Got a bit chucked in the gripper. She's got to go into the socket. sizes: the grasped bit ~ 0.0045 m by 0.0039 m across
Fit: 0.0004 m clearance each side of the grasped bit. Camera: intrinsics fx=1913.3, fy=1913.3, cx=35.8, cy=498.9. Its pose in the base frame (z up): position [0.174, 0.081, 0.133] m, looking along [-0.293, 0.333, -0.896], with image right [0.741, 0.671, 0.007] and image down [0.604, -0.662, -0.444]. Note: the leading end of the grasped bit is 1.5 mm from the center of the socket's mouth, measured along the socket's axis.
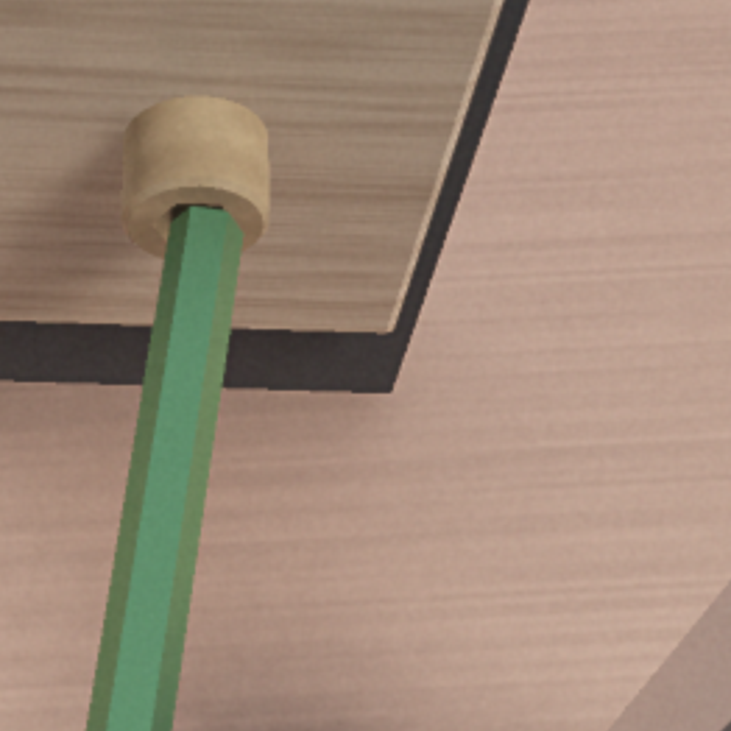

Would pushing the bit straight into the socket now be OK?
Not yet. Tilt the bit's back end 8° right and 2° to the far side, pivoting on its tip. Move the bit 0.7 mm left and 2.2 mm to the far side. Then guide it straight in.
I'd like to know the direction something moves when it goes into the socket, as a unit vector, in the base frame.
[-0.65, 0.76, 0.00]
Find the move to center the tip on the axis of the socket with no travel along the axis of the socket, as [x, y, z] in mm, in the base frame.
[-0.4, -0.3, -2.3]
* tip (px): x=207, y=224
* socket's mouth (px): x=195, y=226
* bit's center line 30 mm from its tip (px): x=136, y=683
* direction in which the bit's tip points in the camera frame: [0.17, -0.87, 0.46]
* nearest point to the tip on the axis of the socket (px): x=195, y=245
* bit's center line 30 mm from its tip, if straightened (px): x=210, y=696
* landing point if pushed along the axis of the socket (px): x=207, y=204
